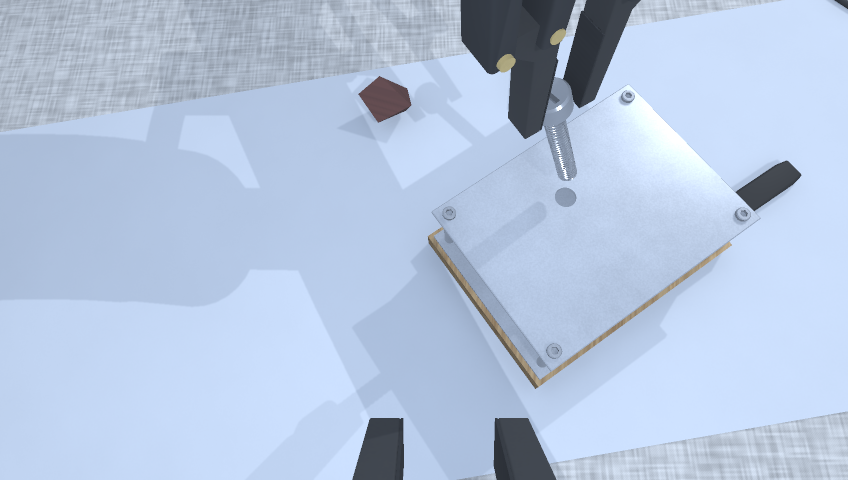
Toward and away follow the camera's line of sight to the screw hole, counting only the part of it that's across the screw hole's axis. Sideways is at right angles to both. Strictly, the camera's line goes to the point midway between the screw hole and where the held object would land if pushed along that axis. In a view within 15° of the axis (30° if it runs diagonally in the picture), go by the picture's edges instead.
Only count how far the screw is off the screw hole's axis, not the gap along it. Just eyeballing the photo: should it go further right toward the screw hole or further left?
It should go further right.

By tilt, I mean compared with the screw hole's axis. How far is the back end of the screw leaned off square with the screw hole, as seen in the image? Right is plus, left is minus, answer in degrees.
-18°

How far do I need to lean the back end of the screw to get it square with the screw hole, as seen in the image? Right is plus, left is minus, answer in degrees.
18°

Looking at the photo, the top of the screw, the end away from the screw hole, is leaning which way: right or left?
left

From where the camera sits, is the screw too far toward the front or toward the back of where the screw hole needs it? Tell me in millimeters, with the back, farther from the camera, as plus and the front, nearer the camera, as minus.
+4.5 mm
